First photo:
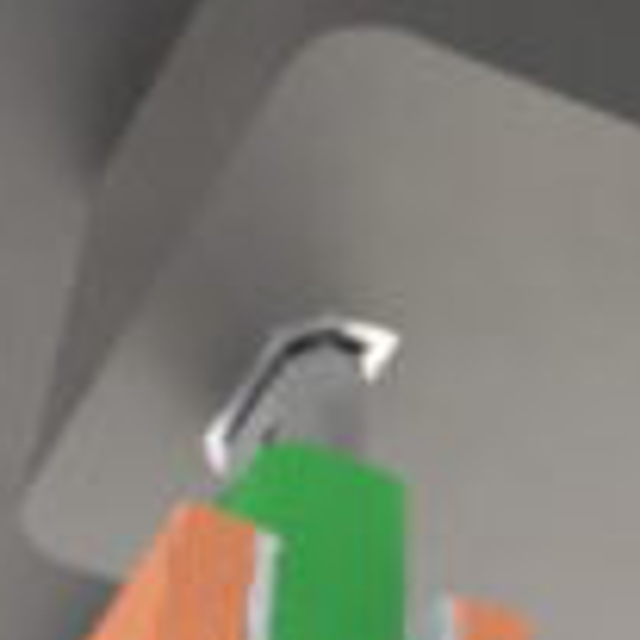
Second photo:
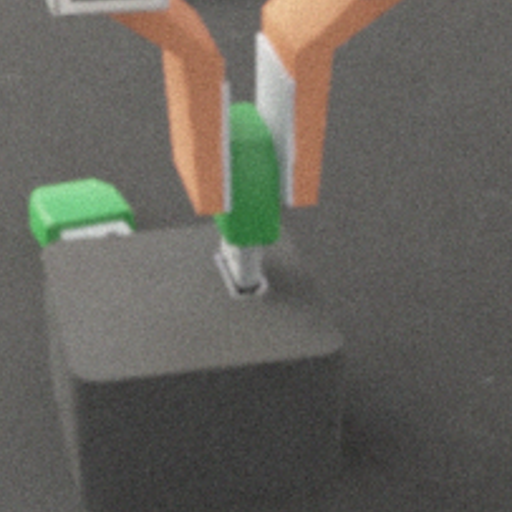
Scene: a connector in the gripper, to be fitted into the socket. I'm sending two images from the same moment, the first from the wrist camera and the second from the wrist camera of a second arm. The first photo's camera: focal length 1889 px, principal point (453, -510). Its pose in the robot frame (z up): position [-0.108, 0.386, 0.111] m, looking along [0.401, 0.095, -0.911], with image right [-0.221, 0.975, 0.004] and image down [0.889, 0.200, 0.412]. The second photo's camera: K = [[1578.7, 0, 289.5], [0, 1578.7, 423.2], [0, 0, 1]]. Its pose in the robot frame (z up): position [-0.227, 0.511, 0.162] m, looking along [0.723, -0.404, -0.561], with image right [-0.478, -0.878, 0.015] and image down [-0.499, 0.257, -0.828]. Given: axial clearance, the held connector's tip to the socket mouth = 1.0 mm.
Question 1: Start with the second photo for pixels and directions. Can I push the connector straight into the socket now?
Yes. It's lined up and straight, so slide it straight in.
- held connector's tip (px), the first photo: (286, 419)
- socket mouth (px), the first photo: (289, 403)
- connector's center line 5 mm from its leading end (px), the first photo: (279, 491)
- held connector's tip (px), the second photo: (242, 268)
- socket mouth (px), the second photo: (242, 274)
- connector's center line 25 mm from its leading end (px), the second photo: (242, 137)
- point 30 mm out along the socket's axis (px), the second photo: (242, 115)
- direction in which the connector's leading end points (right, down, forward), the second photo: [-0.02, 0.83, 0.56]
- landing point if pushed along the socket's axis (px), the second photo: (242, 273)
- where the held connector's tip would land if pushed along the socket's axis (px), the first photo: (287, 404)
